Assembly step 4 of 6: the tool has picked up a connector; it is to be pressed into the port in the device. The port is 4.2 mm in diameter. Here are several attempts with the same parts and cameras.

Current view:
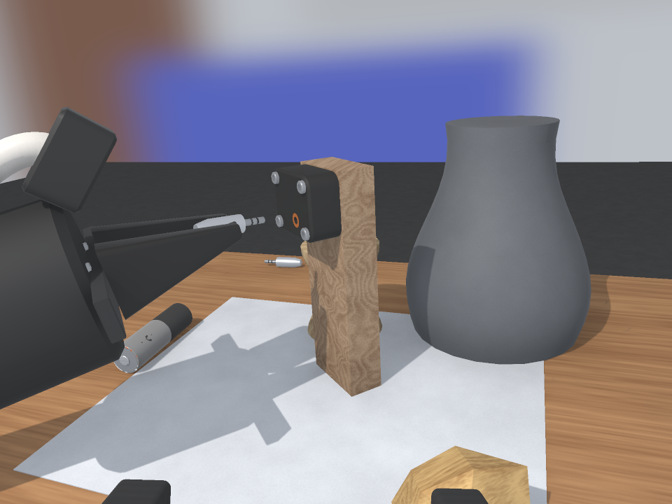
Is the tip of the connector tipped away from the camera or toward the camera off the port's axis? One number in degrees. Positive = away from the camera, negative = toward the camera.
10
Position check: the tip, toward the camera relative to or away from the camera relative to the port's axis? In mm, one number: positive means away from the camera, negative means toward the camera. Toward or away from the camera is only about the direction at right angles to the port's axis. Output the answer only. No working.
1.0
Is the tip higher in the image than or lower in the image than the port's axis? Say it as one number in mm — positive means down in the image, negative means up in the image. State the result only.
-3.7
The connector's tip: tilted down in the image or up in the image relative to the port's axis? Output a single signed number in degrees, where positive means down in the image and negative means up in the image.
1

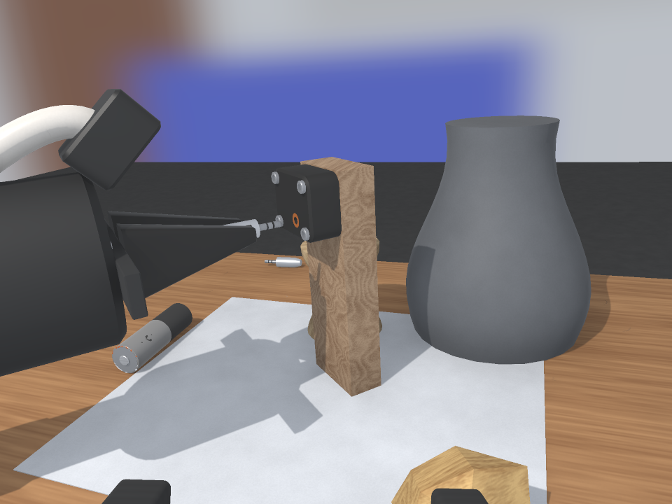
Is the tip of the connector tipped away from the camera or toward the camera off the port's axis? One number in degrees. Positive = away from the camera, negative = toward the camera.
0
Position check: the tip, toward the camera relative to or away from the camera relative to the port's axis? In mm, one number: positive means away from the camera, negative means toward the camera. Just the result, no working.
0.0
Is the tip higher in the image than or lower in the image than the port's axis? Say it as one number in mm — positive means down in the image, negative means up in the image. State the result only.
0.0
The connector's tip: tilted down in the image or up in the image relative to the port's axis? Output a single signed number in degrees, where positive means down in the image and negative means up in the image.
0

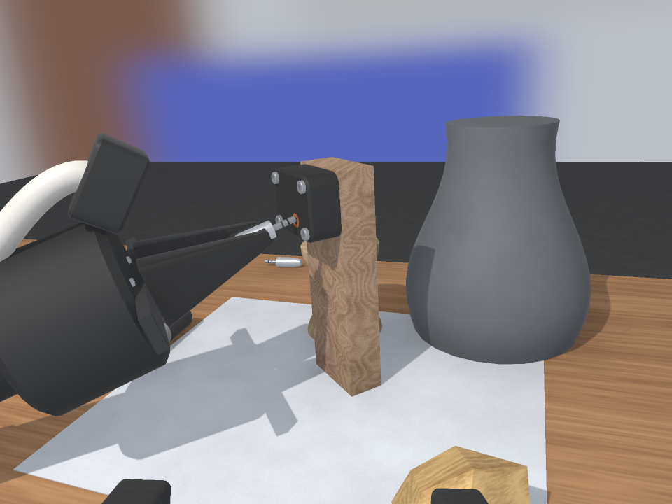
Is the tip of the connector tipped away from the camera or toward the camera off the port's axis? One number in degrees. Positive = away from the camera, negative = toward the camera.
-11
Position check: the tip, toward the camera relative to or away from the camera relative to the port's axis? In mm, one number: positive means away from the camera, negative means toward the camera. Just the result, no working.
-1.9
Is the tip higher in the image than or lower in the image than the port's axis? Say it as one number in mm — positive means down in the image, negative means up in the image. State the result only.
-1.2
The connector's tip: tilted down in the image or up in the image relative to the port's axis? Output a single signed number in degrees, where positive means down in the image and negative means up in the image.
-13
